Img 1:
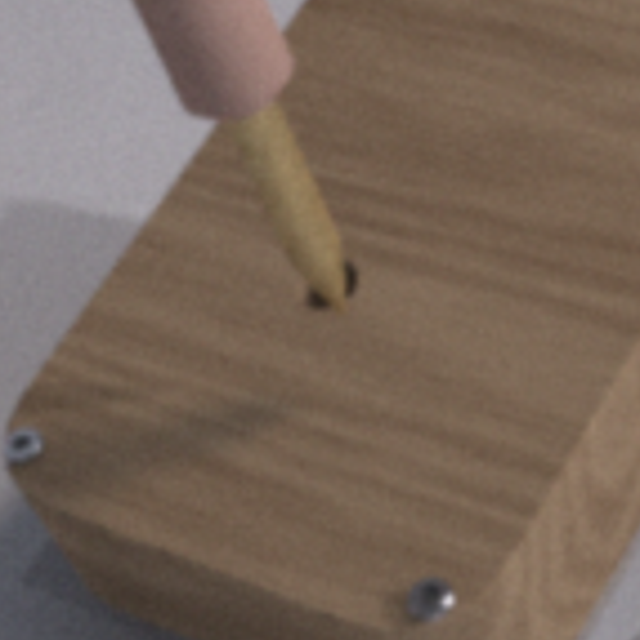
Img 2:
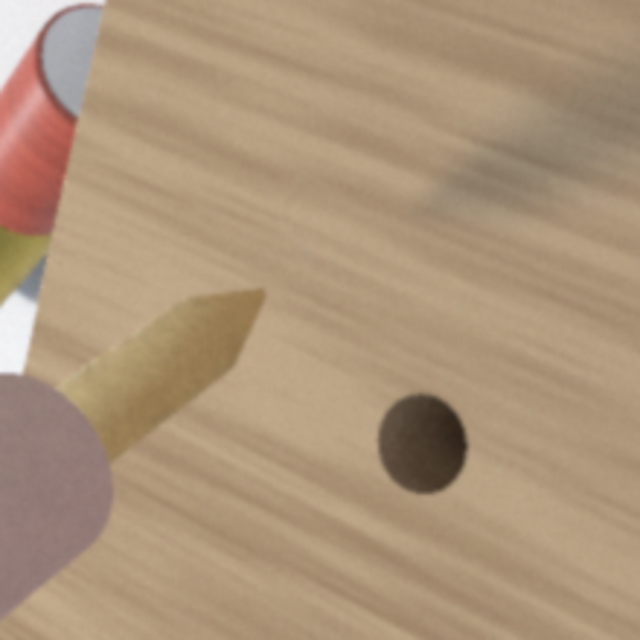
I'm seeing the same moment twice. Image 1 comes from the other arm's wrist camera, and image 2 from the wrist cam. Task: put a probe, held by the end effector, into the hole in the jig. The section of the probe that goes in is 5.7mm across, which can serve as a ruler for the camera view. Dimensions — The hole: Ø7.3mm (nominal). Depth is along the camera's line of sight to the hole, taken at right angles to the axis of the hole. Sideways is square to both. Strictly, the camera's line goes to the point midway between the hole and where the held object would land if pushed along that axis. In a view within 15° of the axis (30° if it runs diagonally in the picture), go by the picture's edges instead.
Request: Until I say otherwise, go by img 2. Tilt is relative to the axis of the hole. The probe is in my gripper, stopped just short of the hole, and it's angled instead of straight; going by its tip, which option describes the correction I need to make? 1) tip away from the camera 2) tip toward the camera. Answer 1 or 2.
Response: 2
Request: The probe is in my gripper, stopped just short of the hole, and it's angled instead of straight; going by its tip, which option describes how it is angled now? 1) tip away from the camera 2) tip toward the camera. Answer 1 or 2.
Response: 1
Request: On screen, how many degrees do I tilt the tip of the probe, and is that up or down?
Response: 15°, down
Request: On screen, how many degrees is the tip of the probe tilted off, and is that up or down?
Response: 15°, up
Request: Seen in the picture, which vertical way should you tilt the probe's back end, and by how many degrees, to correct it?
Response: Up, 15°
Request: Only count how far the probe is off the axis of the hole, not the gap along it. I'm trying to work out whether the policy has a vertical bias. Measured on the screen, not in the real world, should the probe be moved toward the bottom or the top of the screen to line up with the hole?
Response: Bottom
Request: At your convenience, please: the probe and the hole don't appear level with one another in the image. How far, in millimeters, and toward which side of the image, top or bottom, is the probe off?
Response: Toward the top, 13 mm
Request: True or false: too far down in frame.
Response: False
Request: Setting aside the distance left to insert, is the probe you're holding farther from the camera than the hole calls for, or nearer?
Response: Farther
